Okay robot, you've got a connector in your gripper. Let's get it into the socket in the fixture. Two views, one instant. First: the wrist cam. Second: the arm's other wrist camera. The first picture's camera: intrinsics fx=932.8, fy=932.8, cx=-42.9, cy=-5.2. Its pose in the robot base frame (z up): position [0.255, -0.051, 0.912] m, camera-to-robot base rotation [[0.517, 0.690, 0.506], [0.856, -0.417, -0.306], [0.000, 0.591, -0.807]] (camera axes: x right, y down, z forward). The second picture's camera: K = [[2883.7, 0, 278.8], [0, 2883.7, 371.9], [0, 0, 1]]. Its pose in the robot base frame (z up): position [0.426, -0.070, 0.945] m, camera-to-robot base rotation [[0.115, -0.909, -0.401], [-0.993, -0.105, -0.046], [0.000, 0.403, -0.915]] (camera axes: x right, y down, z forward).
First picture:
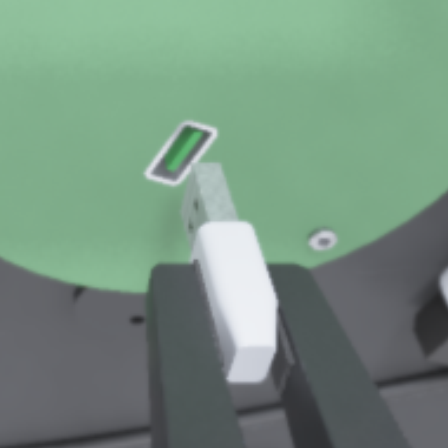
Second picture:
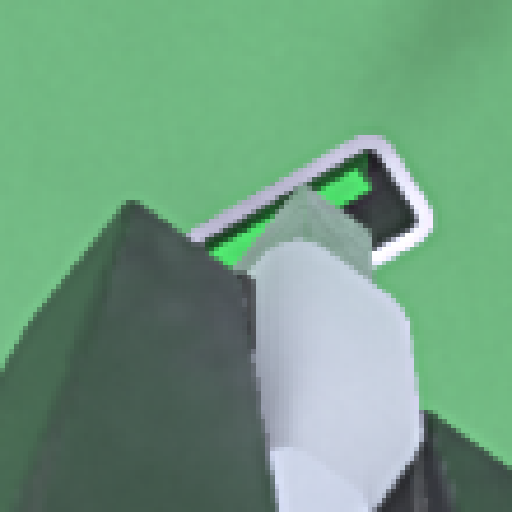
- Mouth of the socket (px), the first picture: [180, 153]
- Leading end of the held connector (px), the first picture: [199, 187]
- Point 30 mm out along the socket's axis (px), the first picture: [221, 309]
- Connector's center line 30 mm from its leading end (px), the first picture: [250, 361]
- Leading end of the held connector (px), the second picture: [264, 296]
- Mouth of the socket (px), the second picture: [294, 242]
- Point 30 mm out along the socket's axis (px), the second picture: [297, 491]
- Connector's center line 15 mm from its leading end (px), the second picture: [263, 408]
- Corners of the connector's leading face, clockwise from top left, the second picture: [302, 180], [373, 233], [227, 408], [157, 358]
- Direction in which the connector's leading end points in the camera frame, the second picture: [0.00, -0.37, 0.93]
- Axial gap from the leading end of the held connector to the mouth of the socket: 8.0 mm
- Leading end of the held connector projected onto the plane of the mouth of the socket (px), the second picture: [265, 238]
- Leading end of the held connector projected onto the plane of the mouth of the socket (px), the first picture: [189, 150]
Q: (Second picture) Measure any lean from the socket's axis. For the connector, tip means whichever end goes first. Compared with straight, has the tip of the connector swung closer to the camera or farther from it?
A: farther
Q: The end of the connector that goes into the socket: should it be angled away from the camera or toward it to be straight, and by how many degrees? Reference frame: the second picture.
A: Toward the camera, 2°
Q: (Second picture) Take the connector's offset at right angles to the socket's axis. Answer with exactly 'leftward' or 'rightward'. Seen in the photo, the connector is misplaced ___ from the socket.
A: leftward
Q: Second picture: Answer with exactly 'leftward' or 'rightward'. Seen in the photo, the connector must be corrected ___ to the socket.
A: rightward
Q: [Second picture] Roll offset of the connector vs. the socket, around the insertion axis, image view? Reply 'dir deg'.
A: ccw 21
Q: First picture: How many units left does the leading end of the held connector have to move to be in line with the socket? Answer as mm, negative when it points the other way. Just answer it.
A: +1.5
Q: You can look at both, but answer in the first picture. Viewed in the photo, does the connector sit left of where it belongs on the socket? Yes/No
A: No
